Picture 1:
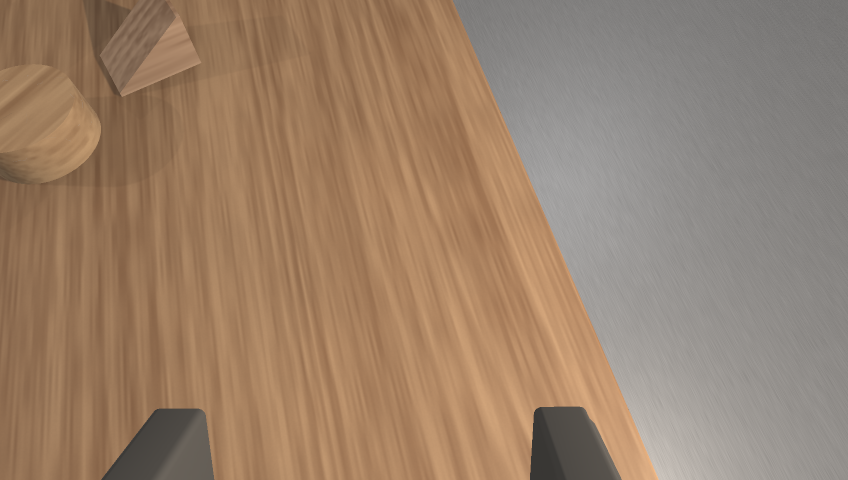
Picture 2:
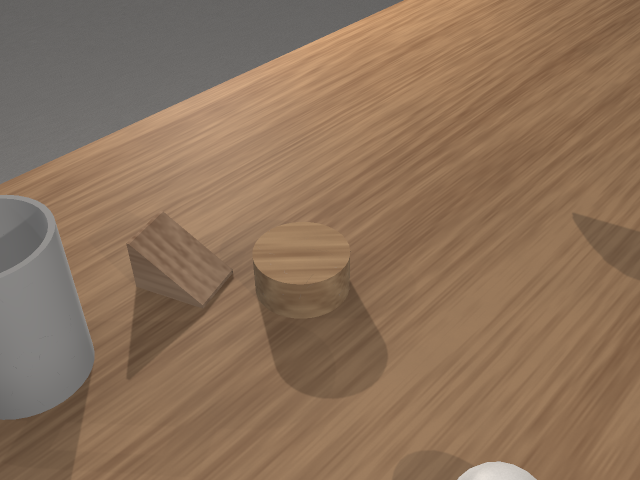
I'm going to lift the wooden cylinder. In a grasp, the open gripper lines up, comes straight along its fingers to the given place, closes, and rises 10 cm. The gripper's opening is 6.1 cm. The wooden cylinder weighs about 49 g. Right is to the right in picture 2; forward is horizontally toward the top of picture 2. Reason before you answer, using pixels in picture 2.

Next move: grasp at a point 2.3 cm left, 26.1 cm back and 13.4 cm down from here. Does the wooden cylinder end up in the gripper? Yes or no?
Open fingertips: (316, 229) and (369, 279)
Their height above the table: 1.3 cm
Way in: clear.
The fingers overlap it by 0.9 cm from their tips.
They meet a corner or a slope.
That's too steep for friction to hold.
Answer: No
